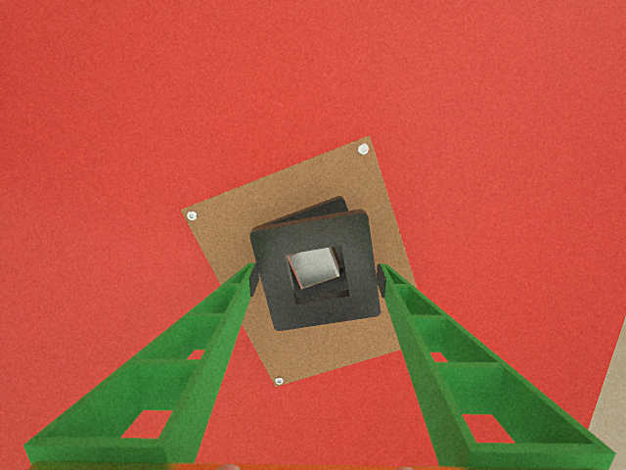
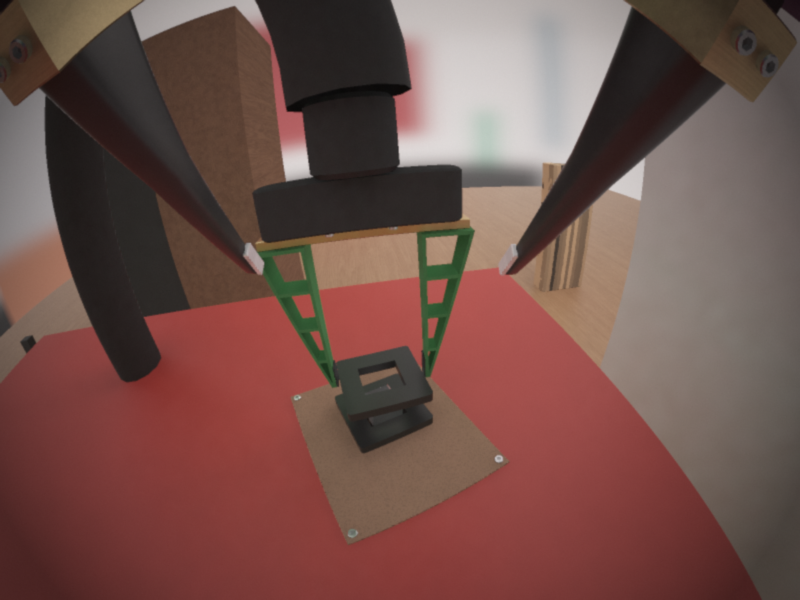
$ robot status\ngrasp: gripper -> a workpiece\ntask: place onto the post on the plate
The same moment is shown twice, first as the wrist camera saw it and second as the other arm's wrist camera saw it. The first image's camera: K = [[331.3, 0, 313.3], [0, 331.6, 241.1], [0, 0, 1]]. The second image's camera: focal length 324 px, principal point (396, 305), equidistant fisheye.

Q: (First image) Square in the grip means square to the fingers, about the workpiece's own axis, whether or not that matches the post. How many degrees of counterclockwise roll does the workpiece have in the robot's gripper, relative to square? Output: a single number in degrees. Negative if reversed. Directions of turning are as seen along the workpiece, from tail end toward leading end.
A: 10.6
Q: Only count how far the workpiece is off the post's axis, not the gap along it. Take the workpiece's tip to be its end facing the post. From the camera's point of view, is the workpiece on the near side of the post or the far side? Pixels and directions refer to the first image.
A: The near side.
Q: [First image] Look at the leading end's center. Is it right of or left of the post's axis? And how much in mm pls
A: Right, 2.8 mm
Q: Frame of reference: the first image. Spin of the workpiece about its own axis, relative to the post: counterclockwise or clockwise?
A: Clockwise
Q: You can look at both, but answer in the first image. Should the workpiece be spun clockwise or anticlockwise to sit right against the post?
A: anticlockwise
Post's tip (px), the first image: (312, 266)
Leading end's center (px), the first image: (317, 270)
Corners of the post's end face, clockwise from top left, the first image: (288, 256), (323, 244), (336, 276), (302, 287)
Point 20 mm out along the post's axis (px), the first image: (312, 282)
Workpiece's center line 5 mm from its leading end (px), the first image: (317, 274)
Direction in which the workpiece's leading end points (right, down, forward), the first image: [0.01, -0.35, 0.94]
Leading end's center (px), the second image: (381, 383)
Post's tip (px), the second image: (380, 398)
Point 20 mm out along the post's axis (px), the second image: (377, 378)
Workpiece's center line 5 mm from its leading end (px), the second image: (381, 378)
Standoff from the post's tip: 11.4 mm
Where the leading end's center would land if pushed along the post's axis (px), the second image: (383, 394)
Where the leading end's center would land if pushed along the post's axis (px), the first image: (317, 261)
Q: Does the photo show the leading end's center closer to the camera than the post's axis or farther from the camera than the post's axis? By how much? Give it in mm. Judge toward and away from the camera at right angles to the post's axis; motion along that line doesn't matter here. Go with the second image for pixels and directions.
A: Farther, 3.0 mm
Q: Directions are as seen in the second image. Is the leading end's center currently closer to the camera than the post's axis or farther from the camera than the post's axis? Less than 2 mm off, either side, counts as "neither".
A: Farther
